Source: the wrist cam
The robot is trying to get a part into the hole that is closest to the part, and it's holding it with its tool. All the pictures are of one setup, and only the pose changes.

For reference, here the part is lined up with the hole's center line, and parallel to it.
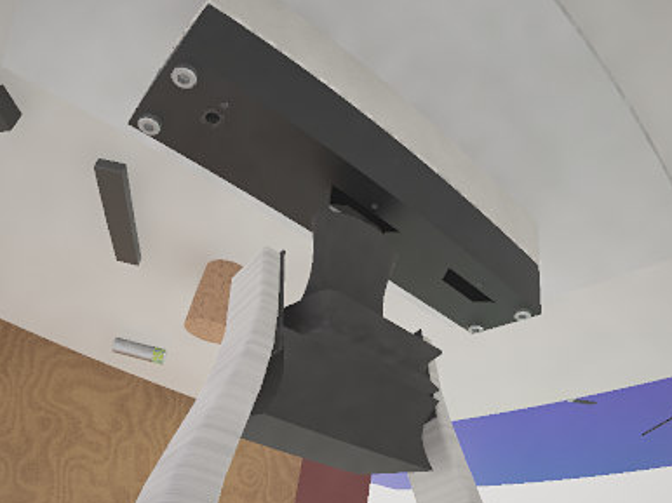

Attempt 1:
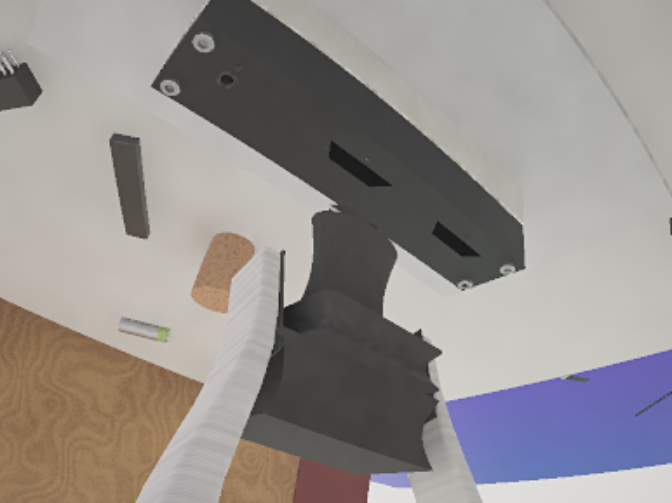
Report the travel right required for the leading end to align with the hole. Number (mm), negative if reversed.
-4
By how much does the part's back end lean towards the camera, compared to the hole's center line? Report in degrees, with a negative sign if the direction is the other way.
0
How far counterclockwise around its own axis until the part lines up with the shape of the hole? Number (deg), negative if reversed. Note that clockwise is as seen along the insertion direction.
0
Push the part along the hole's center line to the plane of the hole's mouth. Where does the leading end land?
(369, 158)
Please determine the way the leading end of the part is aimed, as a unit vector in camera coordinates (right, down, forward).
[0.16, -0.88, 0.44]
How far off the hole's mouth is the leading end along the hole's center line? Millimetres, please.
25 mm

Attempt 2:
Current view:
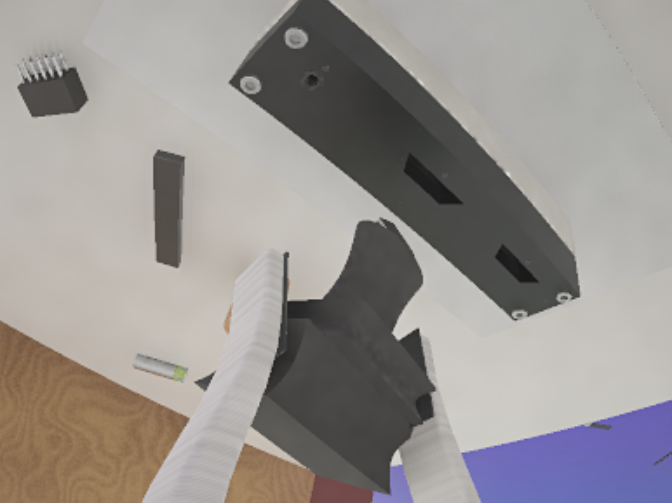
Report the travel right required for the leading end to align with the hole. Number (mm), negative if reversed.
8
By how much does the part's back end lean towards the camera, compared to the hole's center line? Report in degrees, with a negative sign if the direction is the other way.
-3
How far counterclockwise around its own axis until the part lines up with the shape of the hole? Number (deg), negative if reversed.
12
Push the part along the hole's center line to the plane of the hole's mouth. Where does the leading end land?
(406, 185)
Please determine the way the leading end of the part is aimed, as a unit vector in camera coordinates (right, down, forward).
[0.42, -0.79, 0.44]
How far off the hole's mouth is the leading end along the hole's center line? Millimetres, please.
25 mm

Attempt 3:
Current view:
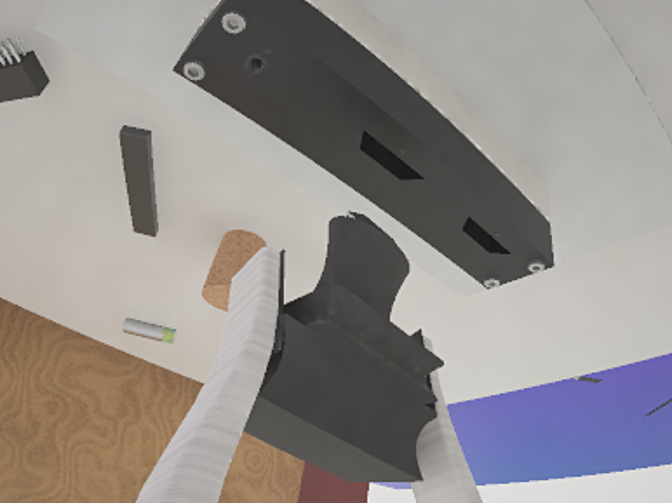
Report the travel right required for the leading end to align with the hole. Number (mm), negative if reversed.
1
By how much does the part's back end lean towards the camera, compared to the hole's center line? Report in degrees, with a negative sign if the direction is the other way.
4
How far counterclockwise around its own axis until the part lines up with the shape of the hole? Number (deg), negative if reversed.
0
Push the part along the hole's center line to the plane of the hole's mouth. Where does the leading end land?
(383, 172)
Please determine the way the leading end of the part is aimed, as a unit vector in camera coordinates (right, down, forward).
[0.26, -0.83, 0.49]
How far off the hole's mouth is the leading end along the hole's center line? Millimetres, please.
23 mm

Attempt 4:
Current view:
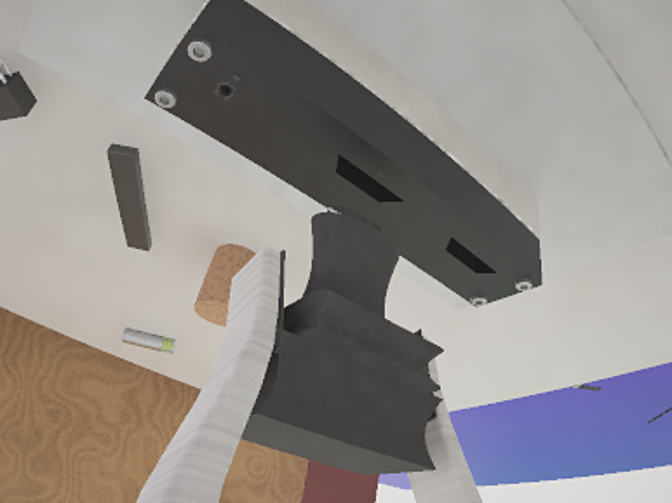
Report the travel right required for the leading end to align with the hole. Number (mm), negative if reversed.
0
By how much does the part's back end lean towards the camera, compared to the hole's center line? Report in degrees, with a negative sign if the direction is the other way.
0
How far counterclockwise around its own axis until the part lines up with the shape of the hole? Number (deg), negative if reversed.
-3
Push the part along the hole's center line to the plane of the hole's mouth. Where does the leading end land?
(365, 183)
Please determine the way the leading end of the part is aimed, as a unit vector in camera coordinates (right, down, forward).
[0.16, -0.88, 0.44]
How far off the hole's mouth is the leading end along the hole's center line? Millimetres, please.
14 mm

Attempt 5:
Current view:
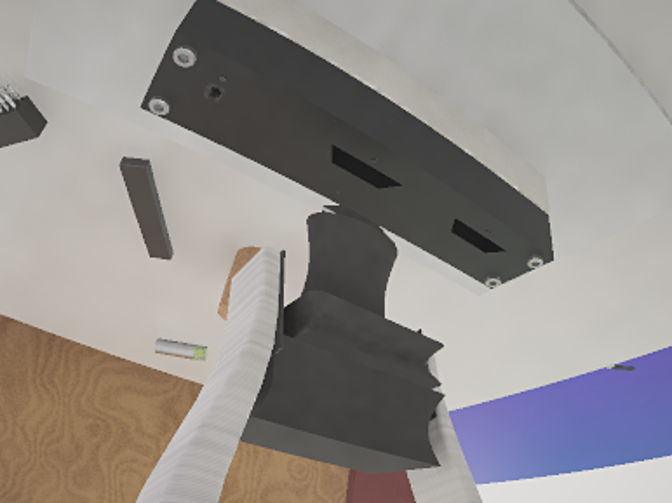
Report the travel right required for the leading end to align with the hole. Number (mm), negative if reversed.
0
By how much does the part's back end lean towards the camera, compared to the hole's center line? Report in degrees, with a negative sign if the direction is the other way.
0
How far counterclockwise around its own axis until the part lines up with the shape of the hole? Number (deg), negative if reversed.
0
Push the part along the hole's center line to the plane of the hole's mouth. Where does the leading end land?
(362, 170)
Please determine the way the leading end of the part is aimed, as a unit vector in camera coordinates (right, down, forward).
[0.13, -0.89, 0.43]
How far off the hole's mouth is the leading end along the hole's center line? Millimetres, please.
18 mm

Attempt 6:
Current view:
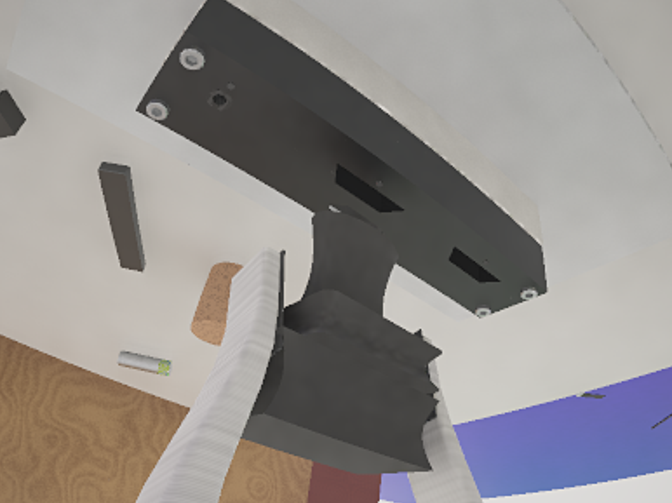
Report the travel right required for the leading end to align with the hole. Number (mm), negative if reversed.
1
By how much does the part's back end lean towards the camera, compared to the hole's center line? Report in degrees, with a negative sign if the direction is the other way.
-2
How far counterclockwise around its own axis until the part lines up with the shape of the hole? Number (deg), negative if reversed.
1
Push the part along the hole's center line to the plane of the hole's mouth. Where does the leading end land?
(362, 196)
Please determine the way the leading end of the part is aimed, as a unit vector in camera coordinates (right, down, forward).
[0.16, -0.88, 0.44]
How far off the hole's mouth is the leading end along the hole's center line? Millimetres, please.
8 mm

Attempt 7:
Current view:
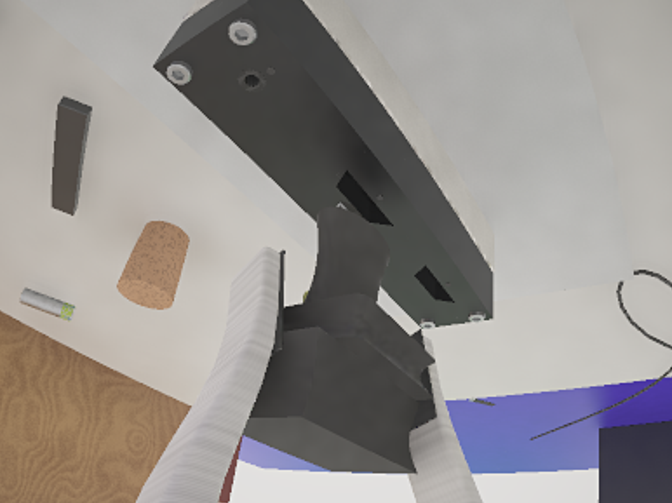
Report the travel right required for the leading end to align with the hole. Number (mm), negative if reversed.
0
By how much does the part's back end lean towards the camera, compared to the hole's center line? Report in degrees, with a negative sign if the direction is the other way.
0
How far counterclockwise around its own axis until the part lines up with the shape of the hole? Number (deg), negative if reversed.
0
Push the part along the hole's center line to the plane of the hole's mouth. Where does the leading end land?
(360, 201)
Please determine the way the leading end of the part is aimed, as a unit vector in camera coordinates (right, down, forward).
[0.15, -0.88, 0.44]
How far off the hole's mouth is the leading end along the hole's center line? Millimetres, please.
6 mm
